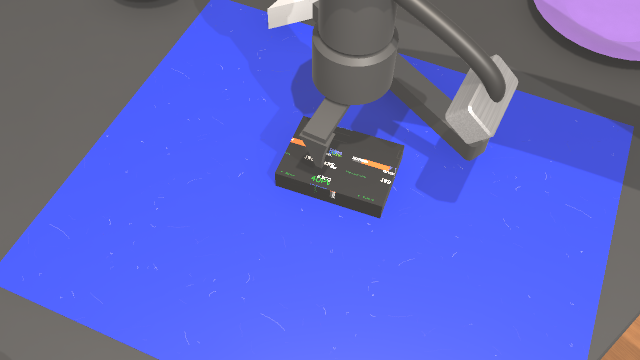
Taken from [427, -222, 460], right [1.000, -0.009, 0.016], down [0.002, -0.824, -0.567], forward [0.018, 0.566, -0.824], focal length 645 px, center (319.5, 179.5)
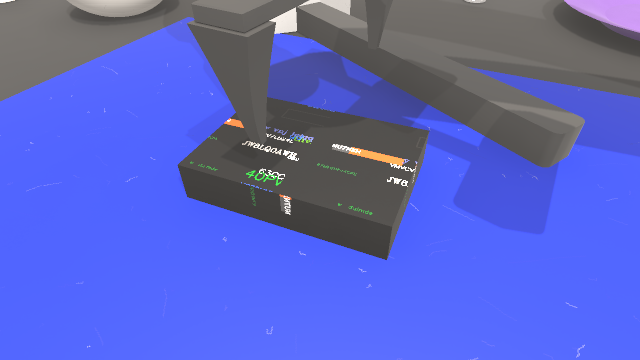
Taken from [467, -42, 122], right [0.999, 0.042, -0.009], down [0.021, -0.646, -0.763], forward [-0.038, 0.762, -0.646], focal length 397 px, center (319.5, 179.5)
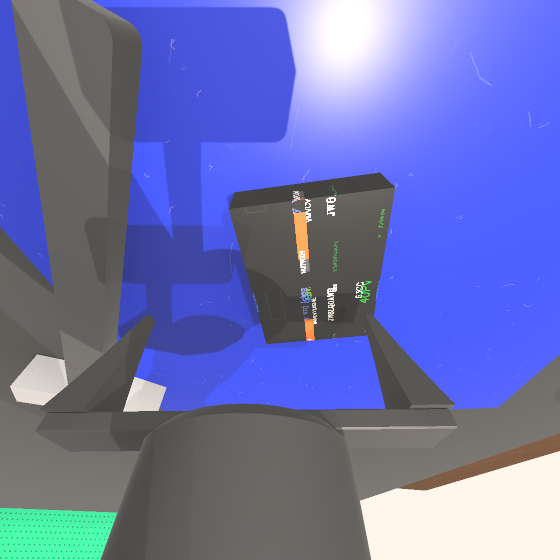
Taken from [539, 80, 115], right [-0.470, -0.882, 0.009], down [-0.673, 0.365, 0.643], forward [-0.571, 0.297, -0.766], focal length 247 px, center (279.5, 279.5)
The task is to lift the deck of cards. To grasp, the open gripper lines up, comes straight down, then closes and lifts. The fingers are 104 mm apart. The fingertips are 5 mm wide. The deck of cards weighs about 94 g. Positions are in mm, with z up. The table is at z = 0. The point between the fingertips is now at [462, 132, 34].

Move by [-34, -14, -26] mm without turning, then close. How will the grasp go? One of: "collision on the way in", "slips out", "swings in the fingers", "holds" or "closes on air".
holds

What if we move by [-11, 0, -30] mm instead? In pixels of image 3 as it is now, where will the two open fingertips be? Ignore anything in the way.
[186, 292] and [355, 291]

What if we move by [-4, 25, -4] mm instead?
[128, 332] and [318, 330]
